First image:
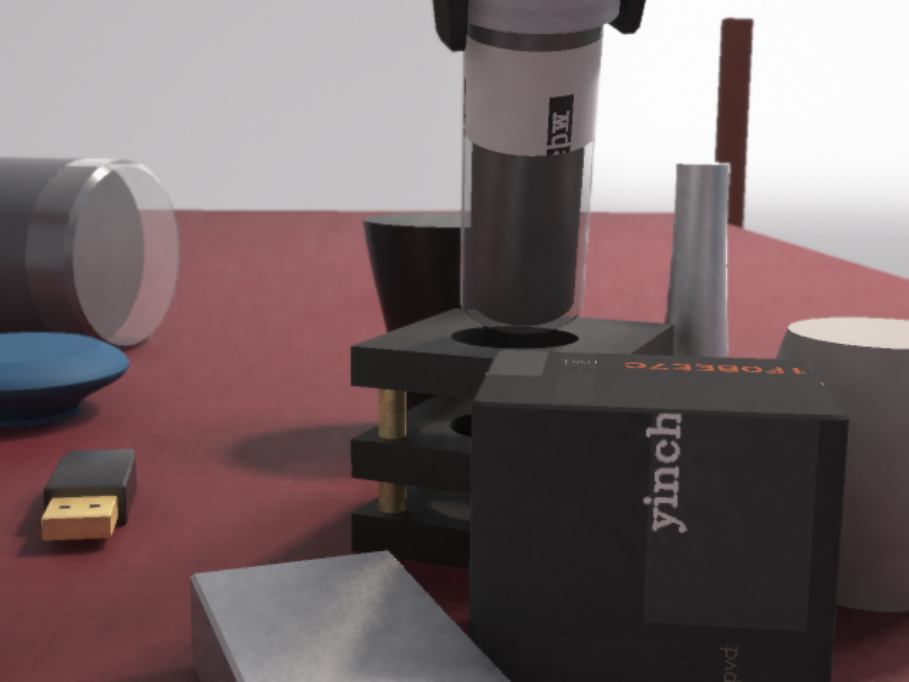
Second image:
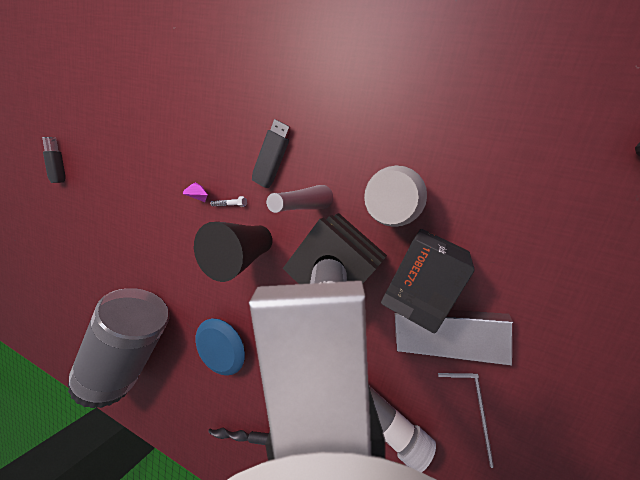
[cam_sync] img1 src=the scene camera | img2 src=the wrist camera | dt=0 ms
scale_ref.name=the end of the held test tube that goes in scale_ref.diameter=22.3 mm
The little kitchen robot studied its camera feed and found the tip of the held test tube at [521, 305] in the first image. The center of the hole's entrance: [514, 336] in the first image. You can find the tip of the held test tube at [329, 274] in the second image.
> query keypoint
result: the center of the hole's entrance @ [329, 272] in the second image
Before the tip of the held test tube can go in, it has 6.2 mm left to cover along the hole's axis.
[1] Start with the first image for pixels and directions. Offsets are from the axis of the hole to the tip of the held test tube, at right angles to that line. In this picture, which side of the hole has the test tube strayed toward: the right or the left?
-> It has strayed toward the right.
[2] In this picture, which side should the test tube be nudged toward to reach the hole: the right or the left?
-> It should be nudged toward the left.
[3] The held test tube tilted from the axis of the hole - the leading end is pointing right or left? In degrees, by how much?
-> left, 1 degree
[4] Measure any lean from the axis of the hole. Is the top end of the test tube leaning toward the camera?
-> Yes
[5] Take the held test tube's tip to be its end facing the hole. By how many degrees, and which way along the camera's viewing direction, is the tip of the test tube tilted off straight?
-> 22° away from the camera
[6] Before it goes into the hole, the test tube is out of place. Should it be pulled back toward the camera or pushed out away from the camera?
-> Pushed out
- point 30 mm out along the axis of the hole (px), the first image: [517, 172]
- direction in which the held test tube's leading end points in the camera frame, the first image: [-0.01, 0.85, 0.53]
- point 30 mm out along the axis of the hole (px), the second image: [310, 286]
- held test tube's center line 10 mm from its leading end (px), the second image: [328, 281]
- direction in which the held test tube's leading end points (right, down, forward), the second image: [0.01, -0.29, 0.96]
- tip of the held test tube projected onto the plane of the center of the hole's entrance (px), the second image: [332, 272]
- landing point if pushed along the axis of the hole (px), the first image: [520, 339]
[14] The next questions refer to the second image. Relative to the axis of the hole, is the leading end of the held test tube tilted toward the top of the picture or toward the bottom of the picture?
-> up
